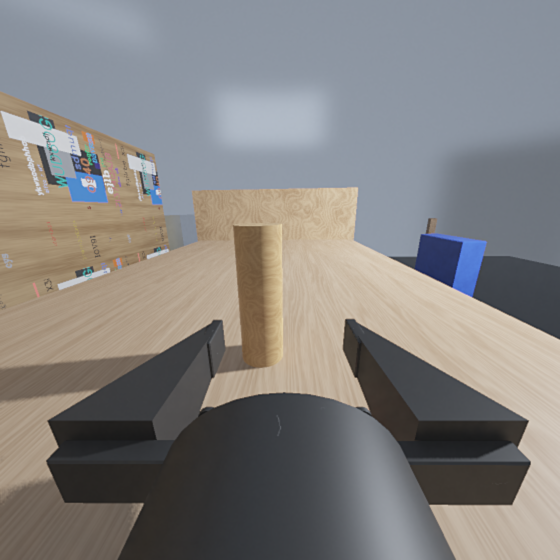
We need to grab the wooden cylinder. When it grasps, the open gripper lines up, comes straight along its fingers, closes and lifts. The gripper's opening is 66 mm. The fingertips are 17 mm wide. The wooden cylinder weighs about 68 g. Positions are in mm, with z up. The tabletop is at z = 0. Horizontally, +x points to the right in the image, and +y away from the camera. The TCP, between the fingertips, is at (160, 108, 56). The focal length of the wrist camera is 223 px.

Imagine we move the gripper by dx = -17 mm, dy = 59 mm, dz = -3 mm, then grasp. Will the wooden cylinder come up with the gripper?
Yes.

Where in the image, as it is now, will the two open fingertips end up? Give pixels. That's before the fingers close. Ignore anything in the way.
(221, 300) and (302, 299)
